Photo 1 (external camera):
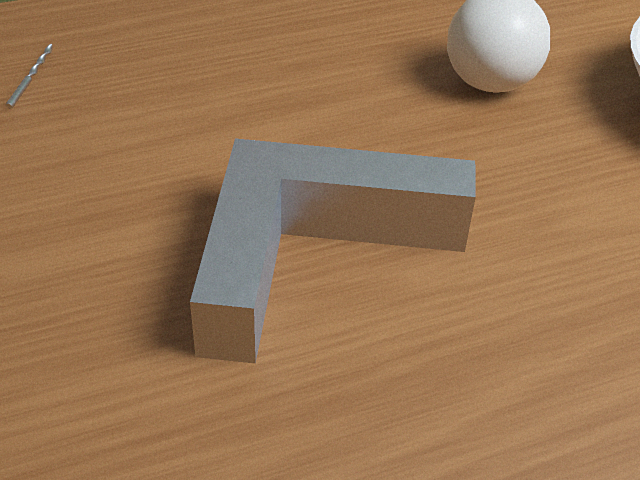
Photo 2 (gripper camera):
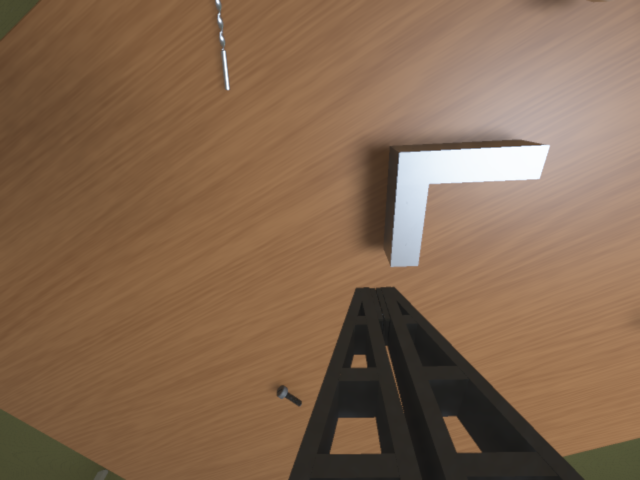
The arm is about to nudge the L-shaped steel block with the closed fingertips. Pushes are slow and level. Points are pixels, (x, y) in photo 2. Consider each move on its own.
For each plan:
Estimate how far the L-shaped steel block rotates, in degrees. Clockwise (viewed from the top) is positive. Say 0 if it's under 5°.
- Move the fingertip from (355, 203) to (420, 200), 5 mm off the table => -13
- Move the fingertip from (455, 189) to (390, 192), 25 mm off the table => 0
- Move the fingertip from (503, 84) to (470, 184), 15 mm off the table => 20
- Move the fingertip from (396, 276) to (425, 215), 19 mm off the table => 0
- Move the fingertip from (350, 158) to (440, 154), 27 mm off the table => 27
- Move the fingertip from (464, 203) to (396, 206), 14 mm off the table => 11
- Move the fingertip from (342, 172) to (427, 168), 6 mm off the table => 14
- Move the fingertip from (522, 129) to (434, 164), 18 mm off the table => 0
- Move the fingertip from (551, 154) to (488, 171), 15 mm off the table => 0
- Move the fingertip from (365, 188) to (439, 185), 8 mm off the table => 0
